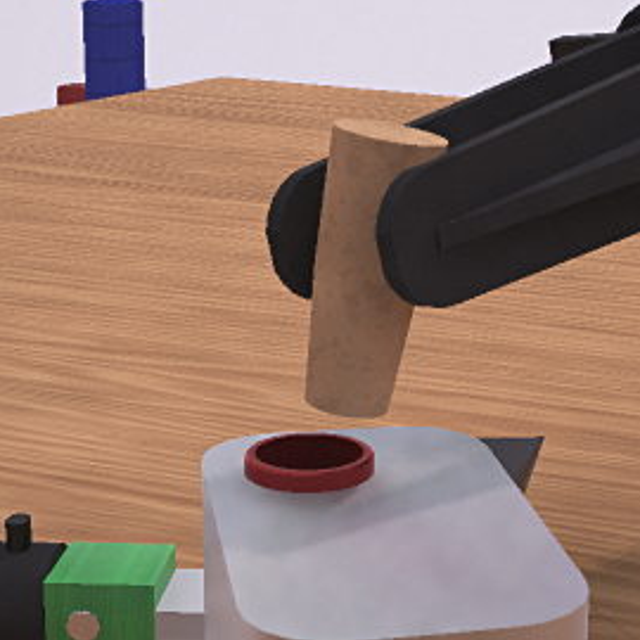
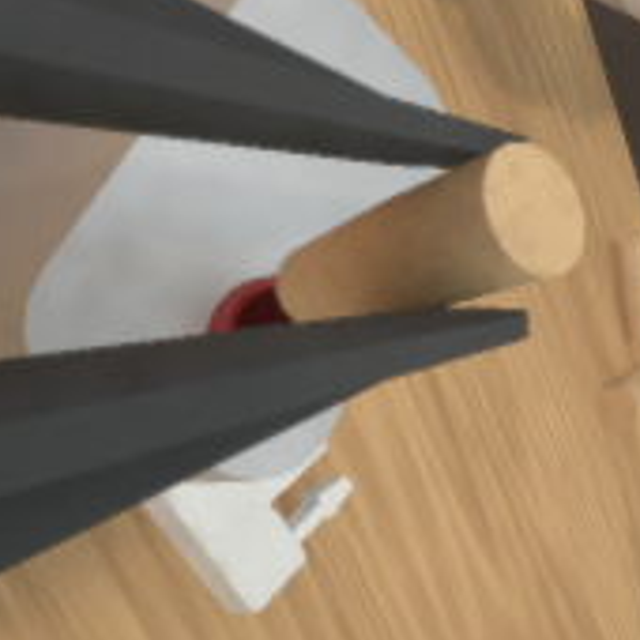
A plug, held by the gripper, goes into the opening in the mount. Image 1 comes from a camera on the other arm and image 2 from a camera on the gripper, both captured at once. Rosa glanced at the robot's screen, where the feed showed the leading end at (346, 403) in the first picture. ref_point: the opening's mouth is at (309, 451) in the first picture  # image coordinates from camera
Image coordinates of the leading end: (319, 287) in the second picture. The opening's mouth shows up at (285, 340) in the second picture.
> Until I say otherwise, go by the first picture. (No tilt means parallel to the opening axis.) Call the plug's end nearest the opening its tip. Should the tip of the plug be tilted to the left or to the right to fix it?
The tip should be tilted to the right.
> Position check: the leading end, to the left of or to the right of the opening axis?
right
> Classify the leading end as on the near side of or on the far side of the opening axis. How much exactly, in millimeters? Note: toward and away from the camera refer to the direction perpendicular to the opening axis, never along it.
near side, 4.2 mm
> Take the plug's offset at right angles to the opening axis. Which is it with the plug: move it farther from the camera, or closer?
Move it farther from the camera, 4.2 mm.
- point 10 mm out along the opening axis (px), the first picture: (309, 387)
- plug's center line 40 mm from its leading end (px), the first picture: (391, 132)
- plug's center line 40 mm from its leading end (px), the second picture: (537, 209)
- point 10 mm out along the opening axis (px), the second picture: (337, 333)
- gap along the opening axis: 8.8 mm
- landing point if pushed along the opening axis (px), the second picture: (274, 294)
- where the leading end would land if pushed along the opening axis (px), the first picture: (346, 461)
